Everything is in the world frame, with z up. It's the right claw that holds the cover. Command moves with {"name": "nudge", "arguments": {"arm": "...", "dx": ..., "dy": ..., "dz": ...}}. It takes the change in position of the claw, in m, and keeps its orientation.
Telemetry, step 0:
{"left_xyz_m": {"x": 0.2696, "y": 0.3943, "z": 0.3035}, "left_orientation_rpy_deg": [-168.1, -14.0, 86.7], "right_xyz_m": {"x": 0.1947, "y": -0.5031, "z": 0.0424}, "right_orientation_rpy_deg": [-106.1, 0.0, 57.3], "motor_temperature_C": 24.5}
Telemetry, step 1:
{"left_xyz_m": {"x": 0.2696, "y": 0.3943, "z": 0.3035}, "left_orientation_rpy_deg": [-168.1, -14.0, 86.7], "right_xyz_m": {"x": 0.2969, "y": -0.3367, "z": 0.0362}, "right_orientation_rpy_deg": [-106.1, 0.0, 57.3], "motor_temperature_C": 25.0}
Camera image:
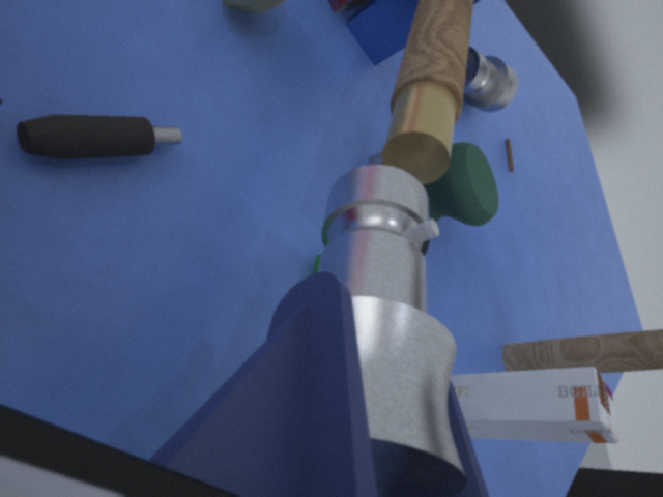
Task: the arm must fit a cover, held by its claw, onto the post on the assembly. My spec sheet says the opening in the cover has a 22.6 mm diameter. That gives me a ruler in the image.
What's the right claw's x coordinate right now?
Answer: 0.2969

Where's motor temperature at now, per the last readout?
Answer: 25.0 C

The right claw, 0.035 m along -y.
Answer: {"name": "nudge", "arguments": {"arm": "right", "dx": 0.0000, "dy": -0.0350, "dz": 0.0000}}
